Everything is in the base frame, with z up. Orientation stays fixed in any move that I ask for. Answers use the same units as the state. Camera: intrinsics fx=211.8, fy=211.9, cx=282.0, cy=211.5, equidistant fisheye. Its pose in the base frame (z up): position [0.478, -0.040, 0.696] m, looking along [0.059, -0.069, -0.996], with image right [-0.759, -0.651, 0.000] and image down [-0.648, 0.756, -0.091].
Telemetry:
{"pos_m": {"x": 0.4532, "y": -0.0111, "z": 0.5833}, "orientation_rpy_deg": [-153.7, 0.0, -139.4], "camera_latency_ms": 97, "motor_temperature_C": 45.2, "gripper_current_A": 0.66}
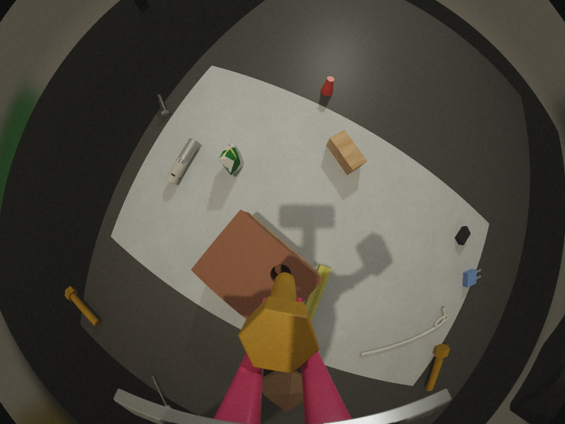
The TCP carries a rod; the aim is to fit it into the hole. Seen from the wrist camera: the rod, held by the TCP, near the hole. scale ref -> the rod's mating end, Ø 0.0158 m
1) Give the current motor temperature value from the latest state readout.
45.2 C

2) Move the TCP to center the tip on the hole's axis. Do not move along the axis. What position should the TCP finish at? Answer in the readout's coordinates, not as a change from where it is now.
{"x": 0.4569, "y": -0.0105, "z": 0.5833}
